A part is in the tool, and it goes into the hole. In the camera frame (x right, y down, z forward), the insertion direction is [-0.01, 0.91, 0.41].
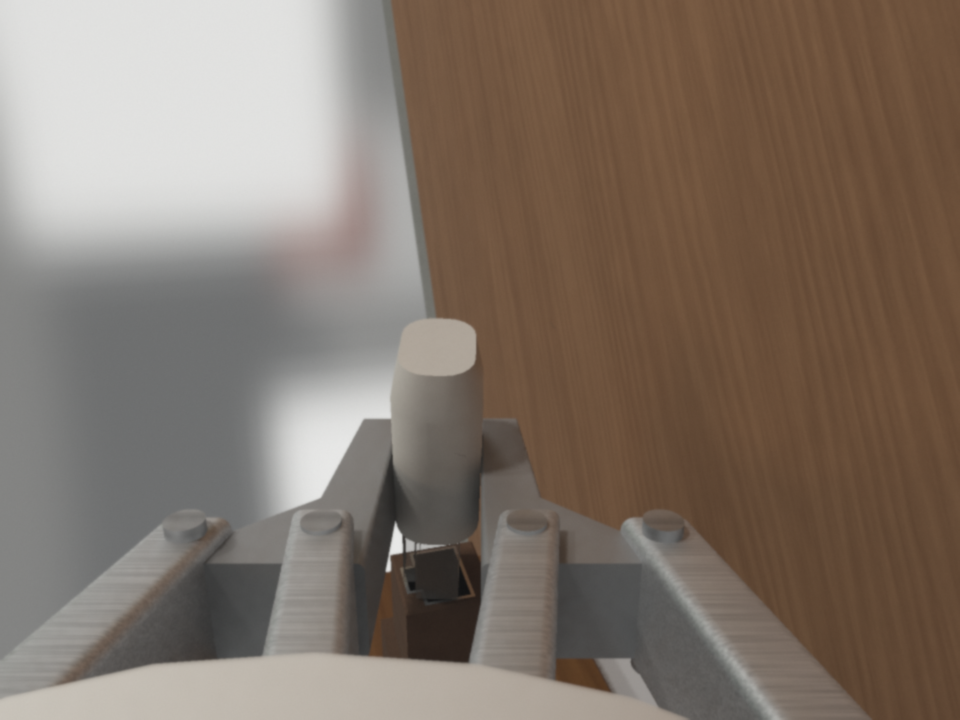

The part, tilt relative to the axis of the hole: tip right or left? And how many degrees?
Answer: 1° left
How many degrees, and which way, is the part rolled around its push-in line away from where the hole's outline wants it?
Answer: 16° clockwise.
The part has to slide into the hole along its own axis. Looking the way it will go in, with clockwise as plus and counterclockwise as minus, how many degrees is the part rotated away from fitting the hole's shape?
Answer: +16°
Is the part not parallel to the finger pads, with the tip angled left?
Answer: Yes
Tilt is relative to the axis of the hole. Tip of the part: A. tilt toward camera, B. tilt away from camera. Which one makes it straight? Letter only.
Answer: A
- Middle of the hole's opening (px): (441, 574)
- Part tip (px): (438, 570)
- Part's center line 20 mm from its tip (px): (438, 481)
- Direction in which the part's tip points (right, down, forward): [-0.03, 0.82, 0.56]
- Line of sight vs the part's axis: 40°
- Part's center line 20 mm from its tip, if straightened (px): (436, 466)
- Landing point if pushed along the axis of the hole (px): (438, 576)
